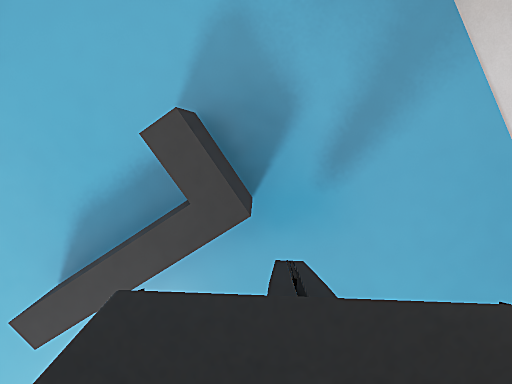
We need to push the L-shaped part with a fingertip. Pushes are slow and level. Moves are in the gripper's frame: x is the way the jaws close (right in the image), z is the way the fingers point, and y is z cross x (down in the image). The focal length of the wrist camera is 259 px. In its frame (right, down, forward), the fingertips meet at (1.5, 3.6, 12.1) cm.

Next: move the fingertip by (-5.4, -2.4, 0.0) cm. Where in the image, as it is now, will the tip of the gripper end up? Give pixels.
(170, 216)

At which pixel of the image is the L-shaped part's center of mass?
(149, 236)

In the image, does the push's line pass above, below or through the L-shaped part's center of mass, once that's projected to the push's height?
Above it

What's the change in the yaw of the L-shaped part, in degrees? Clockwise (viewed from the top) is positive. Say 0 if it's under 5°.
-19

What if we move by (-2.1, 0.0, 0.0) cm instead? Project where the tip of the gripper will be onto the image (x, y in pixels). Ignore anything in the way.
(243, 268)

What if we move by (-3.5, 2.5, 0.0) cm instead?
(215, 312)
